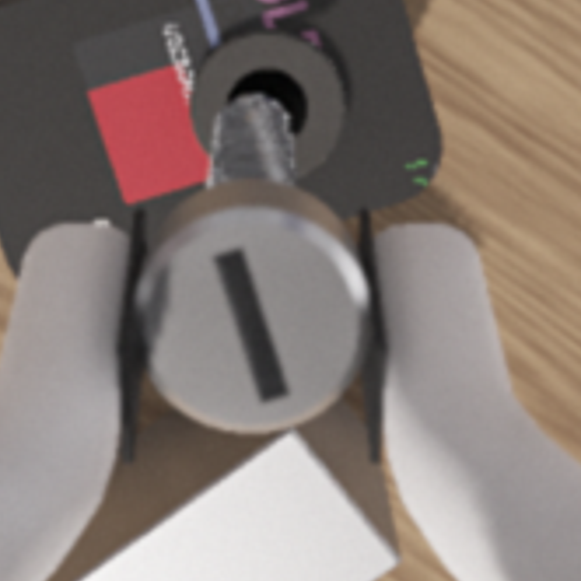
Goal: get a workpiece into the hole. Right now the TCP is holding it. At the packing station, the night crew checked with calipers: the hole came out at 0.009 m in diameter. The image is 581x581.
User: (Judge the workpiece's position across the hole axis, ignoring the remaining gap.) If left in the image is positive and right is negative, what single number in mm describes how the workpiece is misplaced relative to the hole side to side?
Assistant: +1.6 mm
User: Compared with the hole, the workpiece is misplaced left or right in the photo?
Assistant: Left
